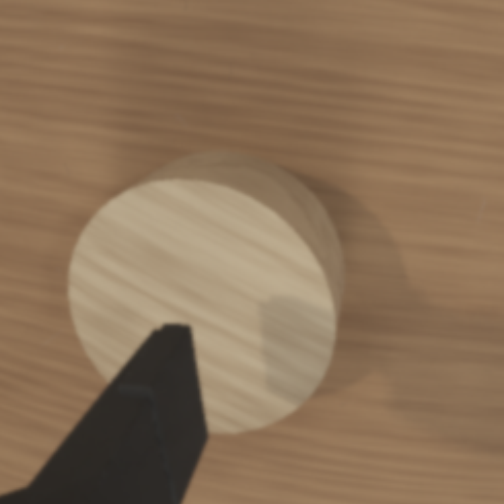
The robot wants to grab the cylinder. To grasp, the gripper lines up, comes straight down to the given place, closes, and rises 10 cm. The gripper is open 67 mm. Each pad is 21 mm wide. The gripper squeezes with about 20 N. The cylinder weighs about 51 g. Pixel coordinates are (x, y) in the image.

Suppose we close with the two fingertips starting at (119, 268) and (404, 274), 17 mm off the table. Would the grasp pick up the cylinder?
No.
